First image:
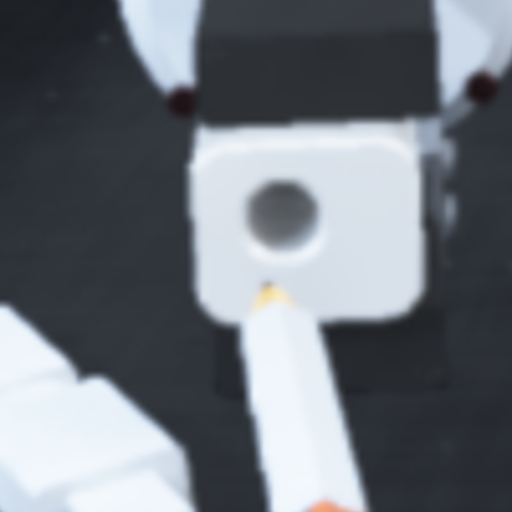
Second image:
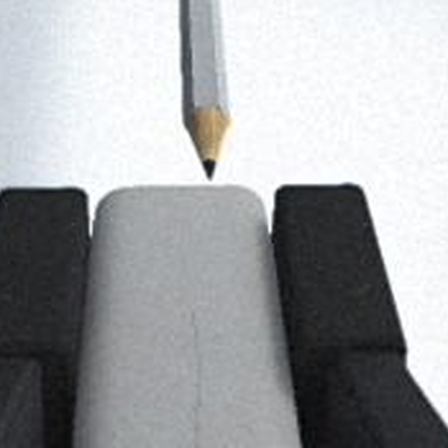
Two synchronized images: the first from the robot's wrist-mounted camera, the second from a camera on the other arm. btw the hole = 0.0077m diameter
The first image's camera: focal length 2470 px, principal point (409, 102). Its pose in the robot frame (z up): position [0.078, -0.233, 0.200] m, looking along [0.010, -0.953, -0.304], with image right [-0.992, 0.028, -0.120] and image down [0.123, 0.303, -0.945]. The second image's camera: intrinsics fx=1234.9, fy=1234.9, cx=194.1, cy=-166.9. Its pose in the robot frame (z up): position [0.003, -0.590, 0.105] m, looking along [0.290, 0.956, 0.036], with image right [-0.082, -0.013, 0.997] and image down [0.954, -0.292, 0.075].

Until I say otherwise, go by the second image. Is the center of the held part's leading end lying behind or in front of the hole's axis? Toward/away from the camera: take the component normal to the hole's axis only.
behind

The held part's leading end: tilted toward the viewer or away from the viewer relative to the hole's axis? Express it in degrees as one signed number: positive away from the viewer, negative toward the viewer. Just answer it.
6

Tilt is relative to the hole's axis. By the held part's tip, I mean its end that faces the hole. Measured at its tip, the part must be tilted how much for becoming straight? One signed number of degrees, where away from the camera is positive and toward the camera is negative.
-6°

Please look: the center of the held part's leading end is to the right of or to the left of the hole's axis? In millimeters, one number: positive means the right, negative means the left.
2.7

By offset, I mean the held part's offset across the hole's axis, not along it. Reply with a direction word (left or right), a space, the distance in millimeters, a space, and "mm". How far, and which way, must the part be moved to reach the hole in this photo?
left 2.7 mm

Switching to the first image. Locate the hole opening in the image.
(283, 221)

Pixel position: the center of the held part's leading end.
(267, 285)

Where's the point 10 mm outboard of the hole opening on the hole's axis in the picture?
(281, 258)

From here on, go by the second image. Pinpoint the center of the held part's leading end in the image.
(210, 180)

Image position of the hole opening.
(193, 285)

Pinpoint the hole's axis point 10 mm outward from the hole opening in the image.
(191, 233)

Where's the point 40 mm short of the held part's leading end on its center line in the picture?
(200, 21)

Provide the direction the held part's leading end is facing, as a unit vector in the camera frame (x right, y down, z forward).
[0.03, 0.40, -0.92]

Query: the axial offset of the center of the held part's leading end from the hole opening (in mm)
23.2 mm

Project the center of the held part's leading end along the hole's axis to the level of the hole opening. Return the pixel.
(217, 291)

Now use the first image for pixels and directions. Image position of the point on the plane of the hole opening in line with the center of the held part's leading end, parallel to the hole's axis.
(273, 196)

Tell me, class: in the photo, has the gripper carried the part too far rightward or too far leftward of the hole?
It has carried it too far leftward.

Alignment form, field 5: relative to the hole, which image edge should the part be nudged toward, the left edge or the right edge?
Right edge
